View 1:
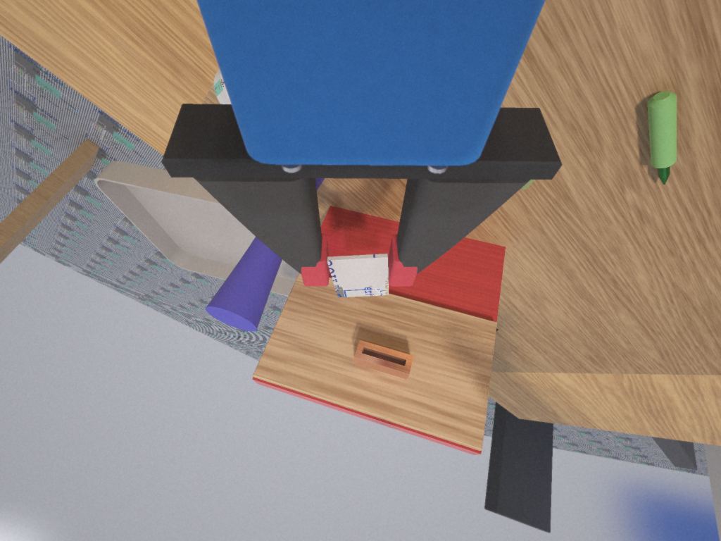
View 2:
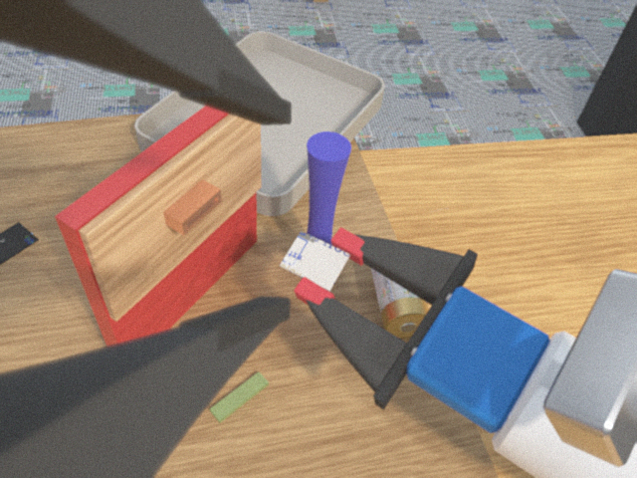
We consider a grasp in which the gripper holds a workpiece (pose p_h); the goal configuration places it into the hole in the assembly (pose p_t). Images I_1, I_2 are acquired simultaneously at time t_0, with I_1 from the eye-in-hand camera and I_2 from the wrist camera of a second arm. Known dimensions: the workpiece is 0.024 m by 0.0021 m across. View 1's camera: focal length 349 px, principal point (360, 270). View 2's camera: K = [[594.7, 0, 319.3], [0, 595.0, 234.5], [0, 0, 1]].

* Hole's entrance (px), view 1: (383, 356)
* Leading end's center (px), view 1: (363, 294)
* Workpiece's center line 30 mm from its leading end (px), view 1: (357, 259)
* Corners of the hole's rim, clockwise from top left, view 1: (363, 347), (406, 359), (404, 366), (361, 353)
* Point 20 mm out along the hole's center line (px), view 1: (385, 345)
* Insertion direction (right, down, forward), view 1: [0.01, 0.50, 0.87]
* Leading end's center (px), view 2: (290, 248)
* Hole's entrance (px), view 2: (202, 212)
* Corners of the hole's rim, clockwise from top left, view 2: (187, 223), (217, 197), (217, 201), (187, 227)
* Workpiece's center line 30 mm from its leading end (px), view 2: (336, 271)
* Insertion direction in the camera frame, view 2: [-0.83, -0.46, 0.31]
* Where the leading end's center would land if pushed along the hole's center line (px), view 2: (221, 208)
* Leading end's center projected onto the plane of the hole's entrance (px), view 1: (363, 332)

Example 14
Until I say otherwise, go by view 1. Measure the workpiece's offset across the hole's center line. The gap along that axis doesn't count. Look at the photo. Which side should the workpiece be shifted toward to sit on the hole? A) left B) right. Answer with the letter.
B

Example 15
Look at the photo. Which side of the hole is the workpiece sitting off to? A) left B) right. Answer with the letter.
A

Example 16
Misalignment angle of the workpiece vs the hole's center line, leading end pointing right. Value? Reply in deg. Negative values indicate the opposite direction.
4

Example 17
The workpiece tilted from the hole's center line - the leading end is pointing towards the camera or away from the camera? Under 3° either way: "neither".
neither

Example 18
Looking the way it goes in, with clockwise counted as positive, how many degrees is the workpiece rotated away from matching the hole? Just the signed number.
-18

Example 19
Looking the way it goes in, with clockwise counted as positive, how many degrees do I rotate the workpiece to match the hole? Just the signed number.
+18

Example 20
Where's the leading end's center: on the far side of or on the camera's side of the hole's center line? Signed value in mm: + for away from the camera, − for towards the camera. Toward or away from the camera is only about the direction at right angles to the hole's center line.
13.6

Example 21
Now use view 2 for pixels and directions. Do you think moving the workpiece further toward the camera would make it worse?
No

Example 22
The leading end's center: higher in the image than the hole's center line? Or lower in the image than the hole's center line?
Higher

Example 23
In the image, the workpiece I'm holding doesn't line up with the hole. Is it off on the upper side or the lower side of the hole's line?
upper
